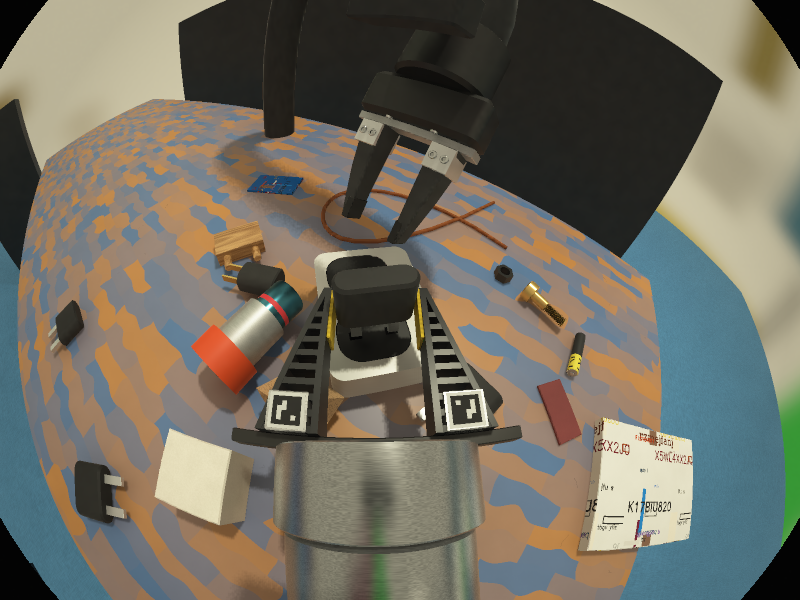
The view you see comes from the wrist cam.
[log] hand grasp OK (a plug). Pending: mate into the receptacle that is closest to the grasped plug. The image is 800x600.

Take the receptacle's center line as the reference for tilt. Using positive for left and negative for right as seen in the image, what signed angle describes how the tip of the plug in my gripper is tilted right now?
-3°
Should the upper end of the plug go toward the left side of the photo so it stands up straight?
No
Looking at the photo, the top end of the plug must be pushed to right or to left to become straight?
right
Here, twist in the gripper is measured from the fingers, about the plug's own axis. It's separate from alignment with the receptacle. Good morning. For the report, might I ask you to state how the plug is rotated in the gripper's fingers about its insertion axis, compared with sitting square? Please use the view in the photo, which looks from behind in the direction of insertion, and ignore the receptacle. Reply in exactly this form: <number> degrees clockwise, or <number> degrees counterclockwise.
10 degrees counterclockwise
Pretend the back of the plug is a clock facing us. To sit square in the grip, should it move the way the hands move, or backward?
It should move the way the hands move, 10°.
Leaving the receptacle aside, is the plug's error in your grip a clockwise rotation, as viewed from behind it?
No
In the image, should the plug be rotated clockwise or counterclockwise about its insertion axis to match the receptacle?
counterclockwise
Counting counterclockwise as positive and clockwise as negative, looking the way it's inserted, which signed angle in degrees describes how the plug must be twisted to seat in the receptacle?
4°
